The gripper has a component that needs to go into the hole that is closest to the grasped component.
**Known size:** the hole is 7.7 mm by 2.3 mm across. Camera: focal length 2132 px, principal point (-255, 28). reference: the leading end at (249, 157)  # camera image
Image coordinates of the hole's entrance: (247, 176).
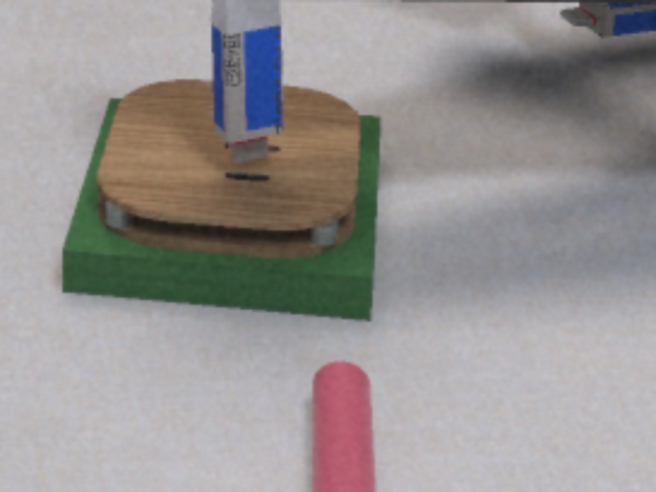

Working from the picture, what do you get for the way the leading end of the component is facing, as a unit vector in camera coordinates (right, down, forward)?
[0.11, 0.92, 0.38]
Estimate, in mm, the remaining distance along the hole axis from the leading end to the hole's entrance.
2.4 mm
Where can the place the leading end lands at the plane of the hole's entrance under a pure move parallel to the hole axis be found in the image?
(248, 168)
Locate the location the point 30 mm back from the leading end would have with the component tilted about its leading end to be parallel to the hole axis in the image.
(255, 12)
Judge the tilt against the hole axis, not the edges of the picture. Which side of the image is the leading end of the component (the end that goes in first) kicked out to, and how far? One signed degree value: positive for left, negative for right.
-3°
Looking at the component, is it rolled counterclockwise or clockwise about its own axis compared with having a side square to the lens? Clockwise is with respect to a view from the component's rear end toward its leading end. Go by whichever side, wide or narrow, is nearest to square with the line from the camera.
Counterclockwise
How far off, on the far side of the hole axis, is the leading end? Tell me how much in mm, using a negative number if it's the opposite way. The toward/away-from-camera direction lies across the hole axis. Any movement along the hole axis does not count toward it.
3.5
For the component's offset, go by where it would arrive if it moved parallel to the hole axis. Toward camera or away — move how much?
3.5 mm toward the camera.
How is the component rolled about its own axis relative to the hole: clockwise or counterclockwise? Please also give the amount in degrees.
Unclear from this view: somewhere between 3° counterclockwise and 32° counterclockwise. I'd look again from closer, or from another side.
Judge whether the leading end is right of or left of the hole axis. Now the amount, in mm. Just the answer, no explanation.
Right, 0.2 mm
